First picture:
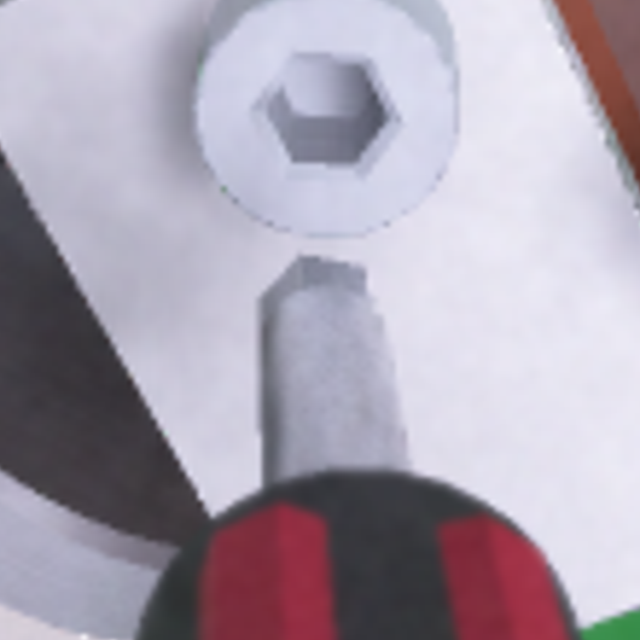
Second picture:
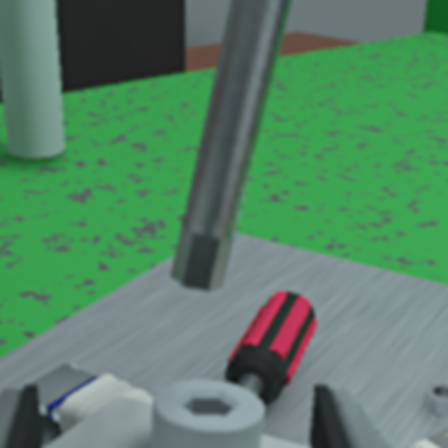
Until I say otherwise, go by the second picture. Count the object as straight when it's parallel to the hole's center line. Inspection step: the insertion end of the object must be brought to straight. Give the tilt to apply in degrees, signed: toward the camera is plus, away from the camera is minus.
-3°
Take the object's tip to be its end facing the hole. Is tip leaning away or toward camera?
toward
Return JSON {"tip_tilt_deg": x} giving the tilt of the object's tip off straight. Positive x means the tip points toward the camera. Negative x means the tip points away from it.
{"tip_tilt_deg": 3}
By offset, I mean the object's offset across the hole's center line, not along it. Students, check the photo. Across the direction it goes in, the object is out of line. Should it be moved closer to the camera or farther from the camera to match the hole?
Farther
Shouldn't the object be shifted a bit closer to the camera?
No
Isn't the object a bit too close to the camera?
Yes
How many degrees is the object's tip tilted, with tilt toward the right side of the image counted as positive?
-9°
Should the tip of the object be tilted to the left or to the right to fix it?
The tip should be tilted to the right.
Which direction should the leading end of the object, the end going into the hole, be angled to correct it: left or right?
right
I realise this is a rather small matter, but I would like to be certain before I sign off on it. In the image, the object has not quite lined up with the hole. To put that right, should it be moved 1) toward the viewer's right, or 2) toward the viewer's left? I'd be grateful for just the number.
1
